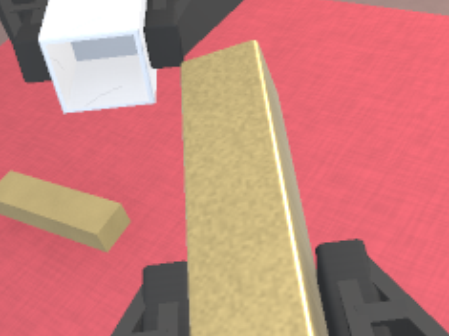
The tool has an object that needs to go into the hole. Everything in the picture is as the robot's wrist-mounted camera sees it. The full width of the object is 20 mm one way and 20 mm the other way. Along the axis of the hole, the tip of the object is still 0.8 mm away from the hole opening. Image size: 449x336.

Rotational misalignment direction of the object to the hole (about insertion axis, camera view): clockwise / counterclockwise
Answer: counterclockwise
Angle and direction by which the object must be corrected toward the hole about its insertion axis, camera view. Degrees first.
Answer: 13° clockwise
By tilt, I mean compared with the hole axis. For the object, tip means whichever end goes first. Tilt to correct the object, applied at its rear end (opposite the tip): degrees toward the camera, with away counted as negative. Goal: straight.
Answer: -2°
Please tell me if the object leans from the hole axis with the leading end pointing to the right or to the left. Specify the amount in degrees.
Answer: 1° left
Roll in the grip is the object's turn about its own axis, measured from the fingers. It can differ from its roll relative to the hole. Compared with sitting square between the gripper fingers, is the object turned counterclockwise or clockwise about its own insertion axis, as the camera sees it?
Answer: Counterclockwise
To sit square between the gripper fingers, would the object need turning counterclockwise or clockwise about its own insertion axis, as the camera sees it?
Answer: Clockwise
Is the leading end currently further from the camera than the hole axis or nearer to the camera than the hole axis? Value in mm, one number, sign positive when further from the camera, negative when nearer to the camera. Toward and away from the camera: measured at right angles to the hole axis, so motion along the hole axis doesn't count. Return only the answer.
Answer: 0.6
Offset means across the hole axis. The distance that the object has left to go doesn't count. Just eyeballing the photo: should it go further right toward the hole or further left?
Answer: It should go further left.
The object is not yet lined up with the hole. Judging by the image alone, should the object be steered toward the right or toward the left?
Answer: Toward the left
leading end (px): (230, 81)
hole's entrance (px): (99, 73)
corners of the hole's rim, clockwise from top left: (45, 44), (133, 34), (149, 100), (67, 109)
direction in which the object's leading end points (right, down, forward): [-0.07, -0.60, 0.80]
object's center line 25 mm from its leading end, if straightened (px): (236, 154)
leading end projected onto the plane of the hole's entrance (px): (230, 79)
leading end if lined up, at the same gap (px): (98, 75)
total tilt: 3°
